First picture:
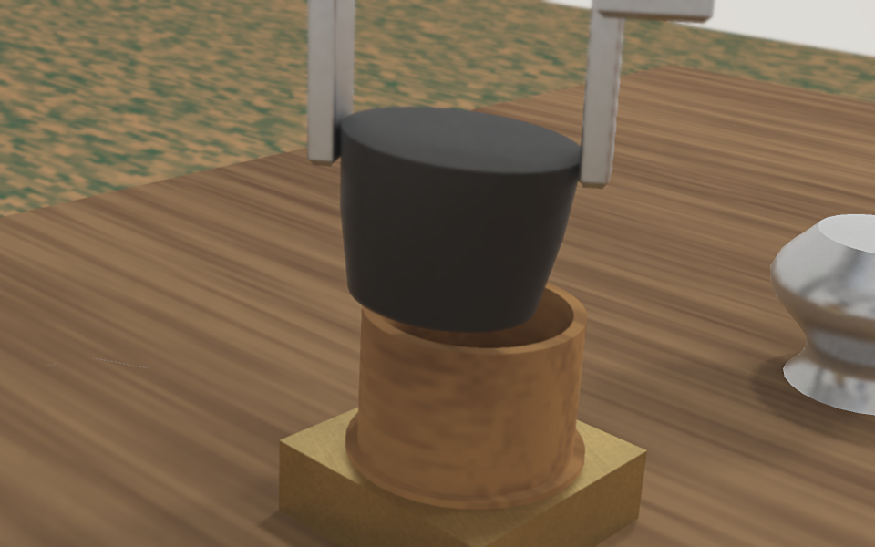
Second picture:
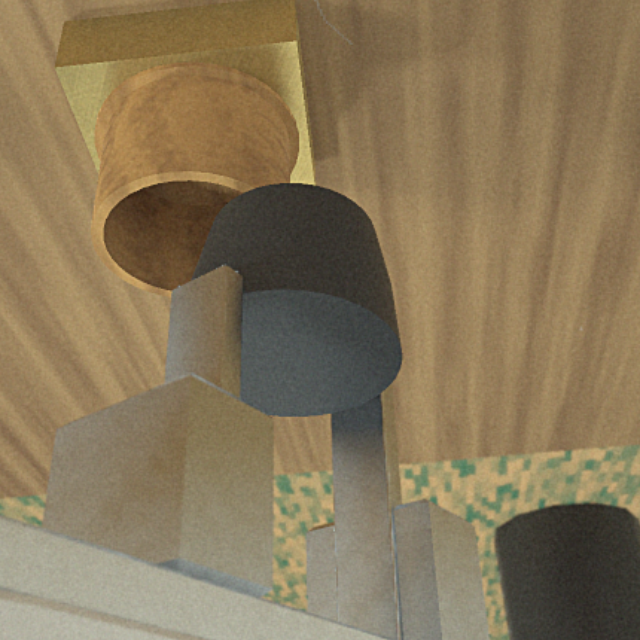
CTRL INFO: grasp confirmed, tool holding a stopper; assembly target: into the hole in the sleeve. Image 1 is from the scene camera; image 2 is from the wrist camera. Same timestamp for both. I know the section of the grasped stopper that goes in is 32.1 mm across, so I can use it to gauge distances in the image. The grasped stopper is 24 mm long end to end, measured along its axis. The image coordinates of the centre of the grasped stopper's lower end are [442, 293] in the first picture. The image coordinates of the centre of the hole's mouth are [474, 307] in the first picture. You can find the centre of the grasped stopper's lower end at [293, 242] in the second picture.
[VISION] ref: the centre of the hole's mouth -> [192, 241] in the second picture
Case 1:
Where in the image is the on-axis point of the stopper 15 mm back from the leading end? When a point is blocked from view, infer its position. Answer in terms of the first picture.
[455, 195]

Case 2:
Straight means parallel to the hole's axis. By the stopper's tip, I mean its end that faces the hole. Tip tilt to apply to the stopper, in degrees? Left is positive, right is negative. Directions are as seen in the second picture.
+3°

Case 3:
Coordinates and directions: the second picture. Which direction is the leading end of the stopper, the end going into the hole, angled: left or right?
right

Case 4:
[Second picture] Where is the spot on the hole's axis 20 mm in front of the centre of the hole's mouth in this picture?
[187, 331]

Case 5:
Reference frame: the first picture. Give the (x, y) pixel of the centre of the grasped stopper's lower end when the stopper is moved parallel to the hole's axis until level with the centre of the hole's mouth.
[438, 359]

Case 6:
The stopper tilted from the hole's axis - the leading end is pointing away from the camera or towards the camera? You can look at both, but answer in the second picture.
away

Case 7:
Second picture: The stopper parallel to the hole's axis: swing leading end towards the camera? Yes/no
yes

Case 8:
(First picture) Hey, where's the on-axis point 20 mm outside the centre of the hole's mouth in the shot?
[482, 190]

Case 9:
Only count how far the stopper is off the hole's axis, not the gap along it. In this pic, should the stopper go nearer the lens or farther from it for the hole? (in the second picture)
Farther

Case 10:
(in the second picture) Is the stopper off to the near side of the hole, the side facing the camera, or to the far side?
near

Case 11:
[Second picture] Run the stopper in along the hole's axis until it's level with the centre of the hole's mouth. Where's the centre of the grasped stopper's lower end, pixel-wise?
[291, 195]

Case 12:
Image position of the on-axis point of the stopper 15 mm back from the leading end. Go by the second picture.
[290, 314]

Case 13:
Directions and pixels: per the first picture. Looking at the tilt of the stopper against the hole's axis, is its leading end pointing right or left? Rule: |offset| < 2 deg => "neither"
left

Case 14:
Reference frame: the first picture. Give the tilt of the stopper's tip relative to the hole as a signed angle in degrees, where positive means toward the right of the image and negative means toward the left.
-4°
